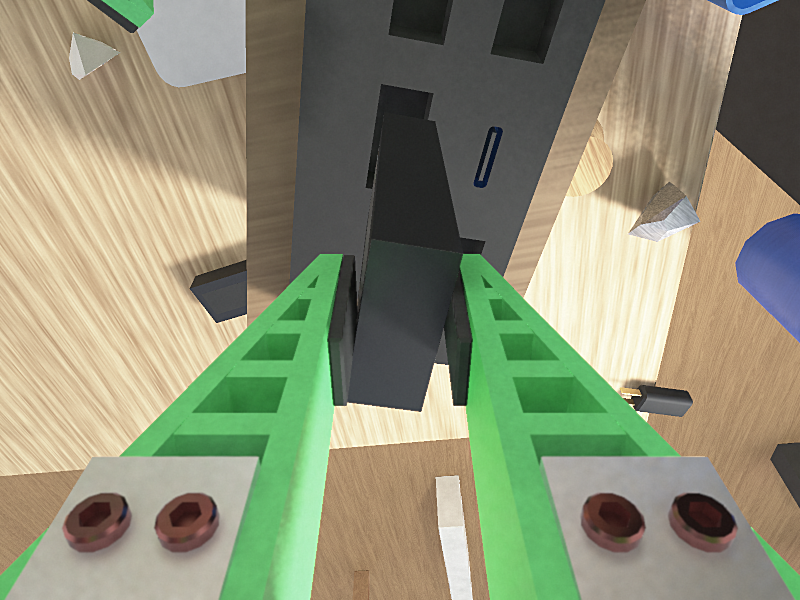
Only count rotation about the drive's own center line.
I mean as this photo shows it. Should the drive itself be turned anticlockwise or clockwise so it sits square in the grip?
anticlockwise
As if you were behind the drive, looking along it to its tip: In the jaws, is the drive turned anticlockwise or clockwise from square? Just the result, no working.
clockwise
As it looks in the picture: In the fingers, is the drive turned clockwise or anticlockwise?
clockwise
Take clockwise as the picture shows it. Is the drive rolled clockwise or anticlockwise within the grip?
clockwise
